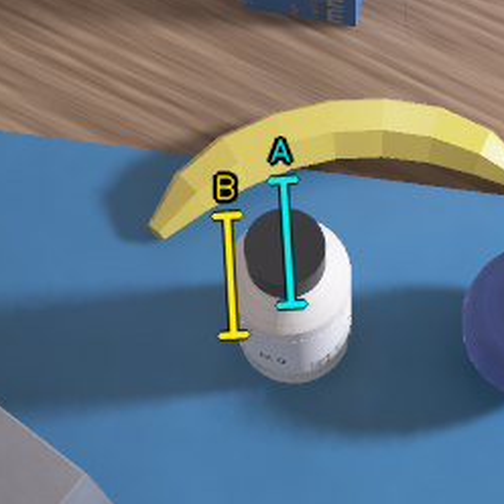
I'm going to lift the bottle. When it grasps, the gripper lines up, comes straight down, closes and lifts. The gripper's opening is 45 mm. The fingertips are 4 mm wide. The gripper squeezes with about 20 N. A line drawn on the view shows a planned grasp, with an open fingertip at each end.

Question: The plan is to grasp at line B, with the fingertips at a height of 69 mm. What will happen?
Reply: It slips out as the fingers close.
